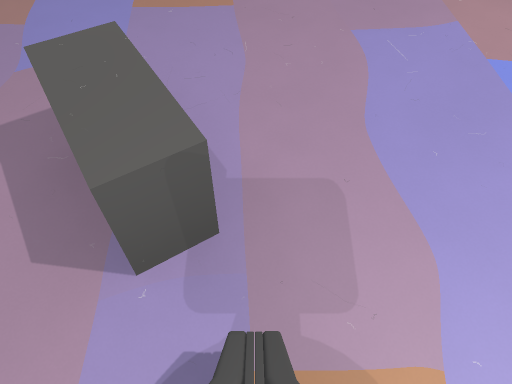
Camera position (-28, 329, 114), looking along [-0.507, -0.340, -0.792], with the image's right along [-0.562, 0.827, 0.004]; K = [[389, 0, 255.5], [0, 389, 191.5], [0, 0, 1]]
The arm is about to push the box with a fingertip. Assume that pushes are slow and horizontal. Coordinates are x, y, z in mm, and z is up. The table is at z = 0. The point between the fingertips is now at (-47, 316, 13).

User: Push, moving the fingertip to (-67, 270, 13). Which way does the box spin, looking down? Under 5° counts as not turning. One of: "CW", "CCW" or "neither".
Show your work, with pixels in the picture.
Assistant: The push goes from (254, 373) to (168, 226).
In the picture, it goes mostly up.
The center of mass is at (125, 143). Projected to the push's height, it's at (132, 162).
The push's line passes through the center of mass.
Pushing up, through the center of mass, slides it with almost no turn.
Answer: neither
